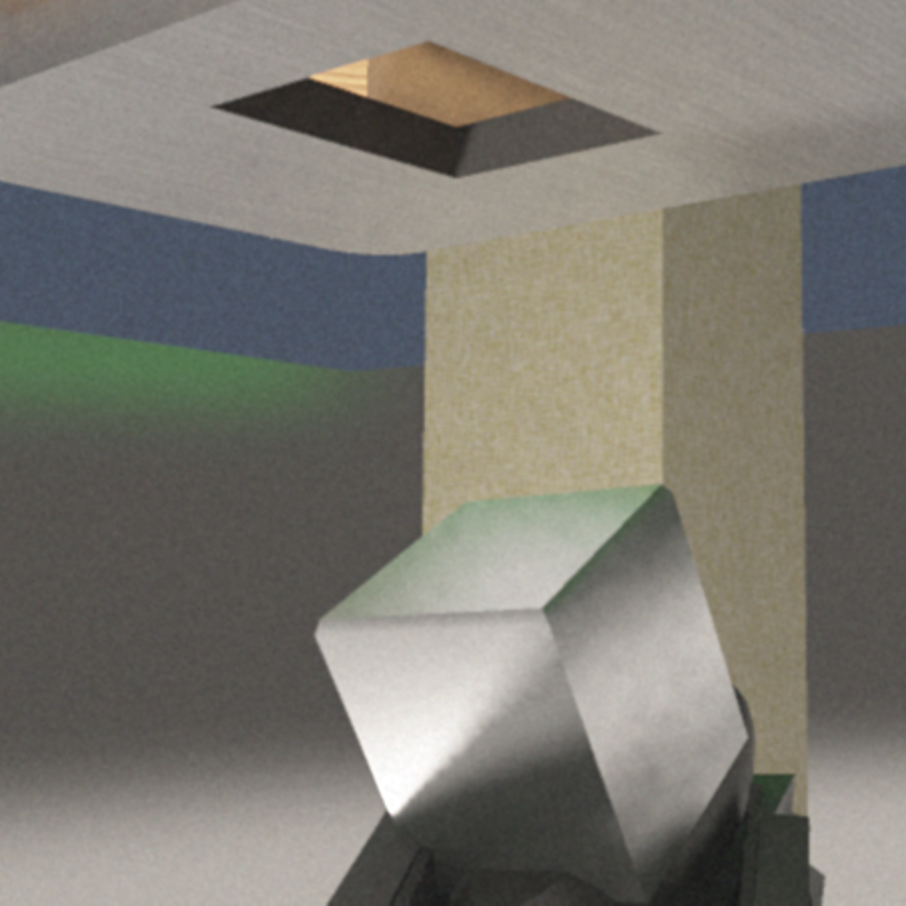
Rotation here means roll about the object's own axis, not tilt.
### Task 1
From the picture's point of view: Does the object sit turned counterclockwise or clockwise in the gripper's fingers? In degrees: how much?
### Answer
19° clockwise
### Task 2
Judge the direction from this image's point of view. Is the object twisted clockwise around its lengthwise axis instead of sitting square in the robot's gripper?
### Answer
yes
